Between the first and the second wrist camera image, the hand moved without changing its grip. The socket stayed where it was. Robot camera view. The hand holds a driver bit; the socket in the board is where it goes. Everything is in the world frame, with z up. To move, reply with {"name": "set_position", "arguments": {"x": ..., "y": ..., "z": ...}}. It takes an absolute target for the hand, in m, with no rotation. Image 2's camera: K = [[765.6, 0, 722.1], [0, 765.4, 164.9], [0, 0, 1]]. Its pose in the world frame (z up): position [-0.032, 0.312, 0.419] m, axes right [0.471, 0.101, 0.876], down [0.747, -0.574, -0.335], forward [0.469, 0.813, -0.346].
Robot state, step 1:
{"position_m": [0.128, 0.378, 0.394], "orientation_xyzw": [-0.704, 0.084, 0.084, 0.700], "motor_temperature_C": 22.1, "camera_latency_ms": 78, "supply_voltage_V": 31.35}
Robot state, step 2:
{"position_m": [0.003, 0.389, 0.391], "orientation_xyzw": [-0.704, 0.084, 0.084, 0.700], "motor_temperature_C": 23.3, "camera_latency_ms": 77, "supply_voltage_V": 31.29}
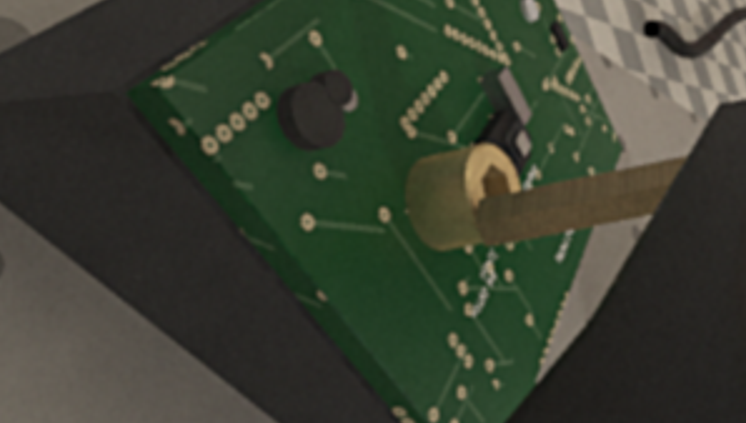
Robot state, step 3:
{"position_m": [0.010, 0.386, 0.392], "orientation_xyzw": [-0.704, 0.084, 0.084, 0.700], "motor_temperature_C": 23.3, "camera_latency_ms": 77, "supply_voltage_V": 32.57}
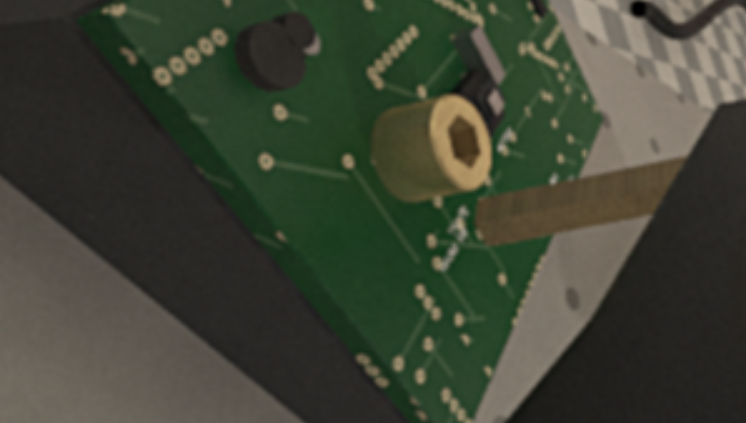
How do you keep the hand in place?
{"name": "set_position", "arguments": {"x": 0.010, "y": 0.386, "z": 0.392}}

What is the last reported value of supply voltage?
32.57 V

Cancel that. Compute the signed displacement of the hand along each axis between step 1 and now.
[-0.118, 0.008, -0.002]
